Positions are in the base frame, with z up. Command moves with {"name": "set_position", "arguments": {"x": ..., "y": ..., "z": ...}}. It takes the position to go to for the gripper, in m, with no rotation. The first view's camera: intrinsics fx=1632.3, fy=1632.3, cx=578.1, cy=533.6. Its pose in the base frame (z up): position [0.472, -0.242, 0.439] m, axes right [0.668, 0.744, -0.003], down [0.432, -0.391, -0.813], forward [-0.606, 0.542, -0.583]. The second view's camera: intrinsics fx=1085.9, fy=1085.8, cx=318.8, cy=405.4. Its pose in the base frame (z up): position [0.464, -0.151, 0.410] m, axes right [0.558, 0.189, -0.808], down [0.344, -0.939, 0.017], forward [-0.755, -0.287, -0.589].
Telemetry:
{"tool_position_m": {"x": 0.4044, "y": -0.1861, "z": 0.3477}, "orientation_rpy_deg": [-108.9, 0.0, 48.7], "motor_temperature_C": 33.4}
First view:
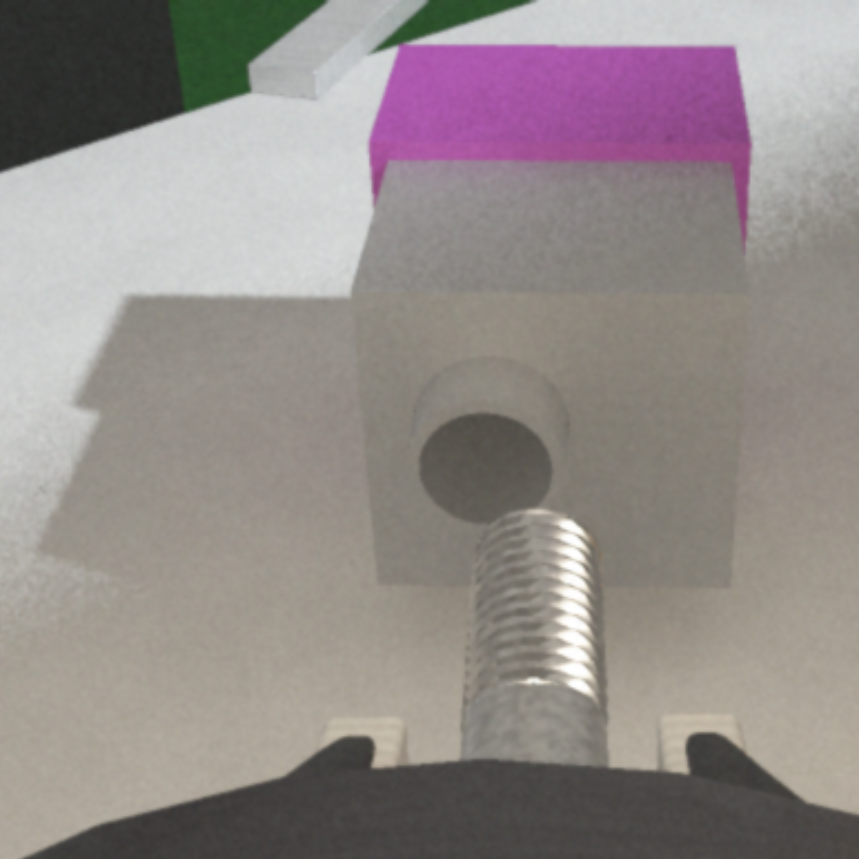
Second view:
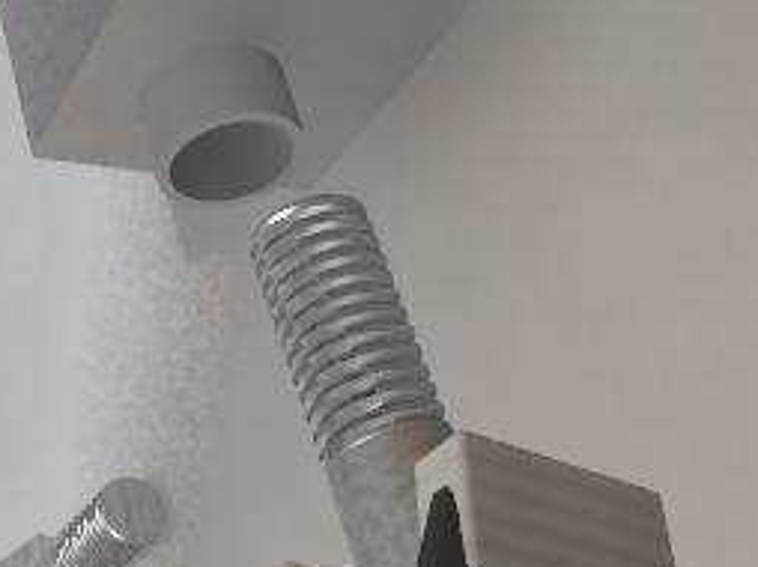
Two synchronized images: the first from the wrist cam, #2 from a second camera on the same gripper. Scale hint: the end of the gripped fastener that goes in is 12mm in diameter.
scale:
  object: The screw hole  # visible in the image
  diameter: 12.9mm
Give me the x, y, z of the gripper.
{"x": 0.4044, "y": -0.1861, "z": 0.3477}
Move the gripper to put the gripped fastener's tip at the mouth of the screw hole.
{"name": "set_position", "arguments": {"x": 0.3923, "y": -0.1822, "z": 0.3497}}
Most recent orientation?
[-108.9, 0.0, 48.7]
